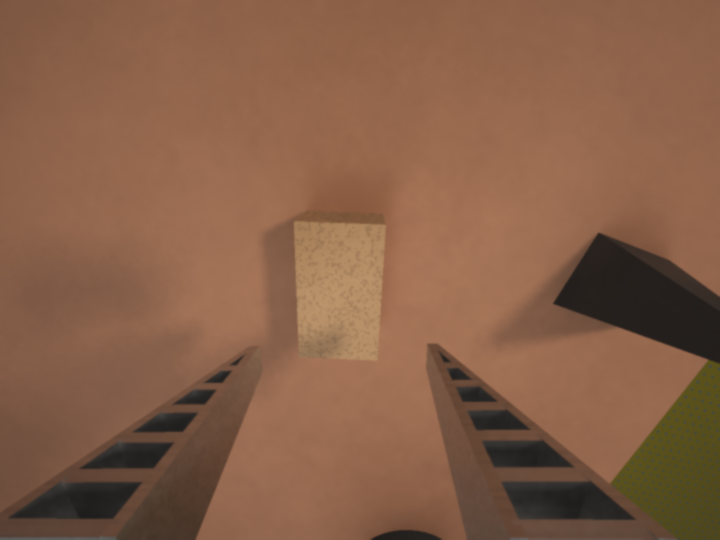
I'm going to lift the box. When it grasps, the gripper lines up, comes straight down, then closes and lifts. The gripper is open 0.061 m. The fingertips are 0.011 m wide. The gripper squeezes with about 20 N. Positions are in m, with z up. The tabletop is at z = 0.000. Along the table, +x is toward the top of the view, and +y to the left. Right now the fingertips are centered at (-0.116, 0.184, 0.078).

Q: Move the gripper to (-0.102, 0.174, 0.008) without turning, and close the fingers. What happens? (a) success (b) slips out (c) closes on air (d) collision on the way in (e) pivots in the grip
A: d

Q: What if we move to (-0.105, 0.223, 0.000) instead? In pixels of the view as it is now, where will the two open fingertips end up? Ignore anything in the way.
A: (236, 262) and (337, 260)

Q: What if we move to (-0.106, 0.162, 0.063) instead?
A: (325, 315) and (477, 313)

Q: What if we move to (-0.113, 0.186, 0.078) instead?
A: (256, 350) and (423, 347)

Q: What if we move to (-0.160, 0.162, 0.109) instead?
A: (313, 534) and (506, 535)

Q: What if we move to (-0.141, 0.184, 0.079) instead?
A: (267, 412) and (422, 410)

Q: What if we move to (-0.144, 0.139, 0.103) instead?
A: (385, 479) and (579, 478)

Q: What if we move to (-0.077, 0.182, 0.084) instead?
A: (249, 262) and (448, 258)
